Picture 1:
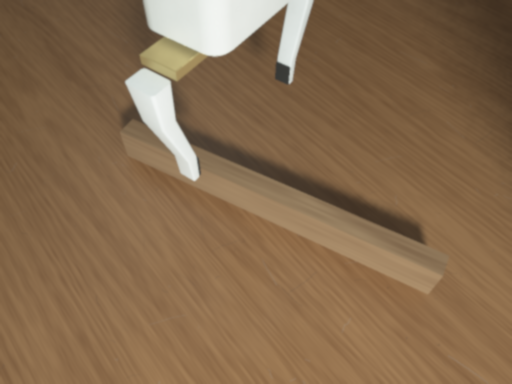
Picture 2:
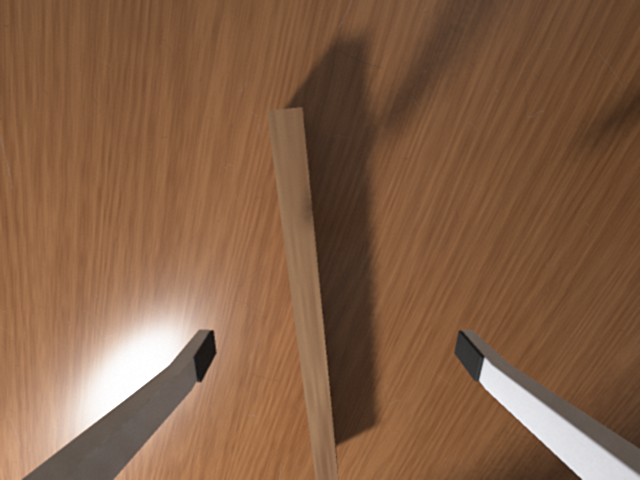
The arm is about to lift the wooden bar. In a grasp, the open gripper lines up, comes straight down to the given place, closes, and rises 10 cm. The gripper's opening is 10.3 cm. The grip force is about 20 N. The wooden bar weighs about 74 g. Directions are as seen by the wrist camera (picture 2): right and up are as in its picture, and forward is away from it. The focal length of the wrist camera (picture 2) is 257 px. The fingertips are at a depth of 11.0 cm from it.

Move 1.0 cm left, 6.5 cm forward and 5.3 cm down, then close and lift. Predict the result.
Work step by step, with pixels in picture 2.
Open fingertips: [240, 382] and [391, 382]
Their height above the table: 2.0 cm
Way in: clear.
The fingers overlap it by 0.8 cm from their tips.
Width at the pads: 1.7 cm
Once gripped, the pads press on it about 5° from head-on.
Weight: about 74 g
Center of mass: [311, 328], 3.8 cm horizontally from the middle of where it's gripped
The pads can hold that.
Answer: It's held firmly, and lifts cleanly.
